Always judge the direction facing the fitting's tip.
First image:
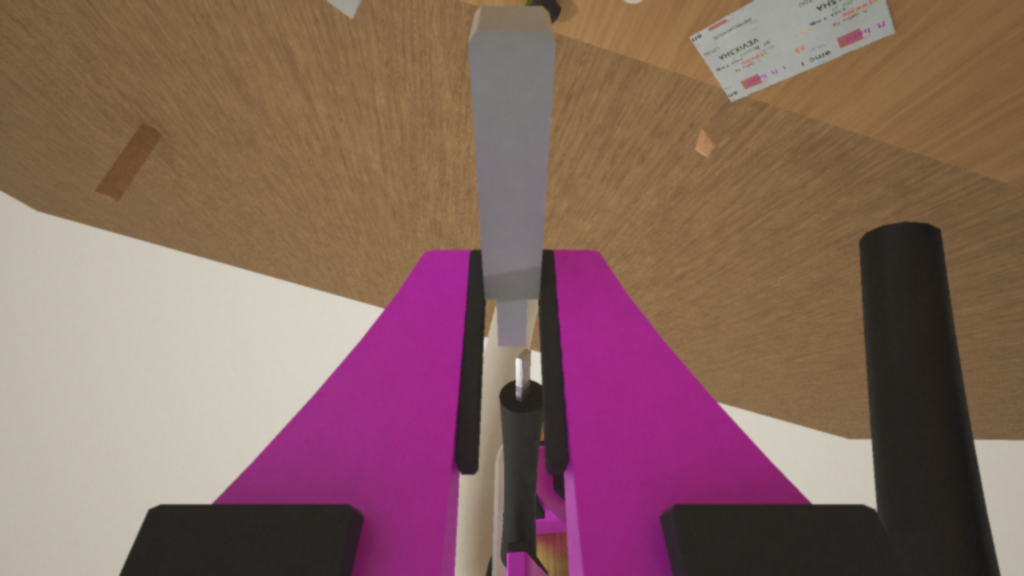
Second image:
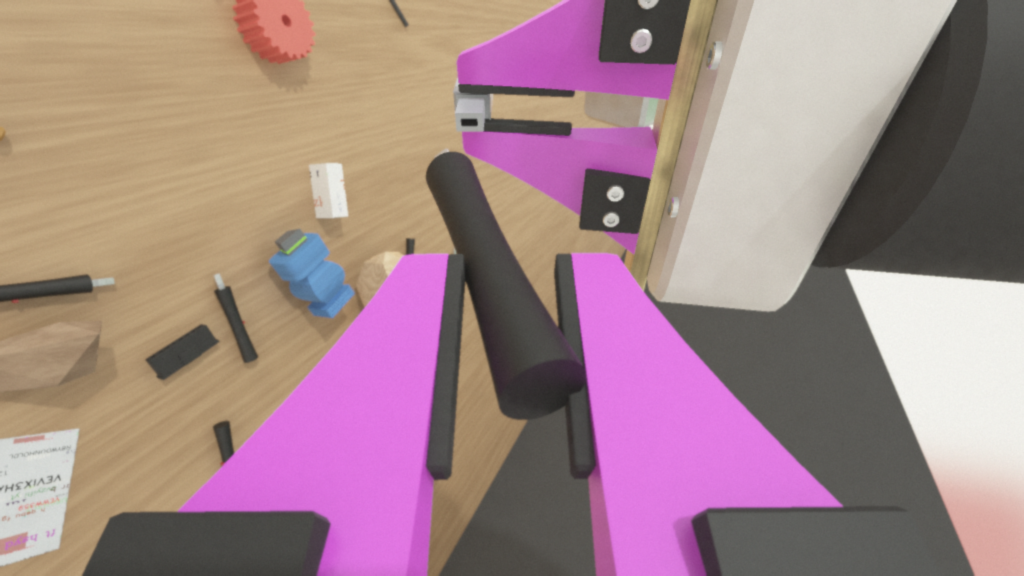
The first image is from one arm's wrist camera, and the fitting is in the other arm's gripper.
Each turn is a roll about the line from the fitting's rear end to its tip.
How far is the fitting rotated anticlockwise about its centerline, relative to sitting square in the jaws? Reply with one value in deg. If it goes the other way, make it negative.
-30

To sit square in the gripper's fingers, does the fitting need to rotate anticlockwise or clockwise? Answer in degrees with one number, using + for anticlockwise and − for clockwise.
+30
